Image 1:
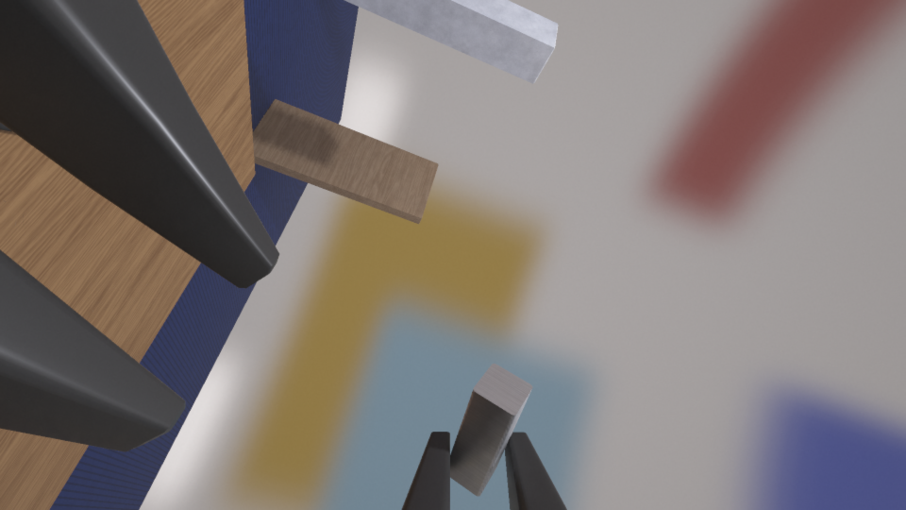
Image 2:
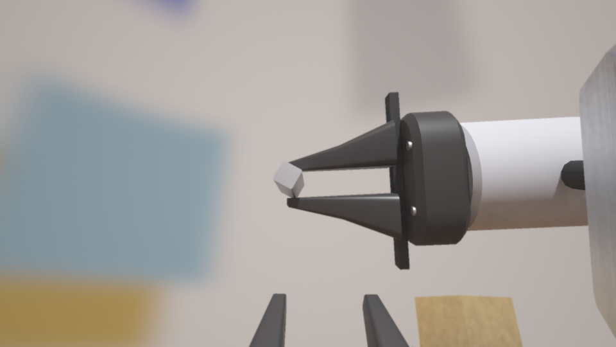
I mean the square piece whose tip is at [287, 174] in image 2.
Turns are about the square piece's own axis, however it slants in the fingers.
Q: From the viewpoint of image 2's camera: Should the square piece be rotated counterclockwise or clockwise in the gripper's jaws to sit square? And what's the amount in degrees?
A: Counterclockwise, 31.3°
